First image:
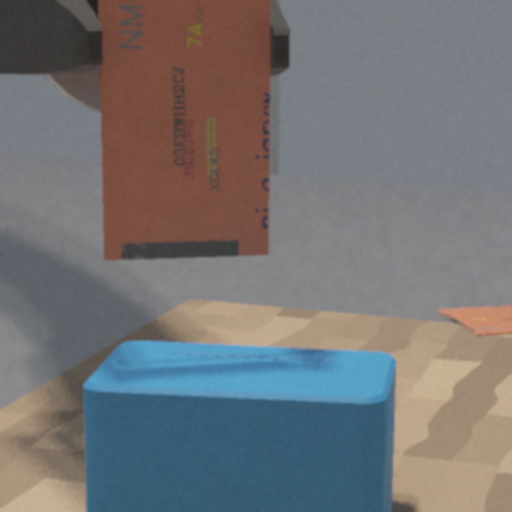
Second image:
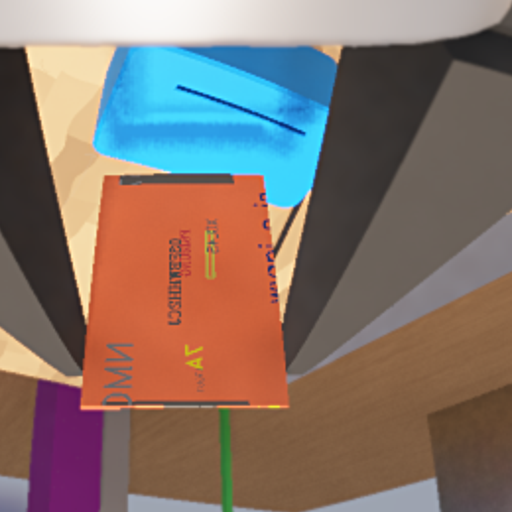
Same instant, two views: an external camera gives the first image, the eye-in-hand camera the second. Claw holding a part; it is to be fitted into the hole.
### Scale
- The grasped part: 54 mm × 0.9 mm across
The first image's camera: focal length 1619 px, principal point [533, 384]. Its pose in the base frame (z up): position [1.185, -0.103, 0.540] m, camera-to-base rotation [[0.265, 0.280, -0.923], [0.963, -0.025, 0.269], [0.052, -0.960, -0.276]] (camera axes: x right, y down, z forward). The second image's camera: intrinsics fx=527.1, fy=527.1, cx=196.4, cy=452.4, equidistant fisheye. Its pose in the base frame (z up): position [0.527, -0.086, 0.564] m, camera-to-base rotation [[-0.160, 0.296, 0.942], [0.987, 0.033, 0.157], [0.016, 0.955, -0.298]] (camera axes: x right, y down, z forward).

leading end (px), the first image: [187, 257]
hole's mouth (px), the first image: [254, 356]
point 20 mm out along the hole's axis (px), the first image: [254, 299]
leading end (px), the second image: [183, 173]
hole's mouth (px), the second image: [244, 110]
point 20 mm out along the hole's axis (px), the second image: [248, 141]
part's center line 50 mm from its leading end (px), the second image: [184, 291]
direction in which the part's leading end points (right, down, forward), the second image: [-0.02, -0.95, 0.30]
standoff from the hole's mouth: 36 mm
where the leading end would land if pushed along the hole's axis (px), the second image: [183, 114]
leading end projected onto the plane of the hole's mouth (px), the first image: [188, 362]

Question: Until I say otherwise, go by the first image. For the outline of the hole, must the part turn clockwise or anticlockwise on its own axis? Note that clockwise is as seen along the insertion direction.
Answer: clockwise

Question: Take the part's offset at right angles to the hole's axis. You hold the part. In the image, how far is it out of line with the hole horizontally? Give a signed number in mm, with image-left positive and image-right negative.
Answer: +22 mm

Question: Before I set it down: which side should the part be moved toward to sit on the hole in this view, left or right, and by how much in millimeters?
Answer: Right, 22 millimeters

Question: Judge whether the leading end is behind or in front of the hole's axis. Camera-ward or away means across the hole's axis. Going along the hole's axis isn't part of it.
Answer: in front
